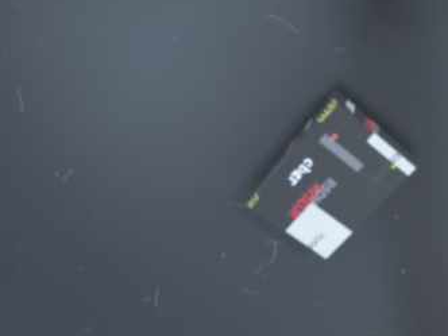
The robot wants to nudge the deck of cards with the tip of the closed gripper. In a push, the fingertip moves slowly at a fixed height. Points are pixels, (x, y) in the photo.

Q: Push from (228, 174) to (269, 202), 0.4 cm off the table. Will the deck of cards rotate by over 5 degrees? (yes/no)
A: yes
